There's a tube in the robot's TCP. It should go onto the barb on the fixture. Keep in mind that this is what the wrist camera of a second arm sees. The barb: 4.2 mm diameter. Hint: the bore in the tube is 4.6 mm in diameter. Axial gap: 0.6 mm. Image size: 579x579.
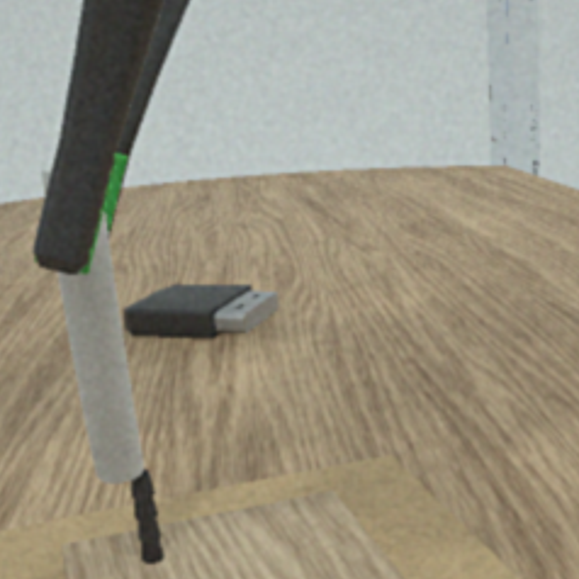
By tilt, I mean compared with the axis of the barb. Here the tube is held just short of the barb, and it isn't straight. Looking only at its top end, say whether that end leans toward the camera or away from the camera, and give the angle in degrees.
Toward the camera, 7°
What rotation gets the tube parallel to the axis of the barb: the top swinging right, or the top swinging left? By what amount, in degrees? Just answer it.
Right, 1°
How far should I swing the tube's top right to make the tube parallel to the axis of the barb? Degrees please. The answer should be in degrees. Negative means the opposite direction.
1
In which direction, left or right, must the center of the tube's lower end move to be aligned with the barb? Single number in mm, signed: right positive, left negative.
3
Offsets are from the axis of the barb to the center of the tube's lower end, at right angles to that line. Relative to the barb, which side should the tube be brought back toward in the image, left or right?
Right
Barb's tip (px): (139, 472)
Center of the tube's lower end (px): (120, 471)
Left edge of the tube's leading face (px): (96, 475)
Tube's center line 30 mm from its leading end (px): (90, 305)
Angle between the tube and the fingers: 23°
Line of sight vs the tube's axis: 59°
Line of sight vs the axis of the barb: 65°
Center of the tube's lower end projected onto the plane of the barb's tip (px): (120, 474)
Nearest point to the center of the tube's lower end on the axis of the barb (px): (139, 469)
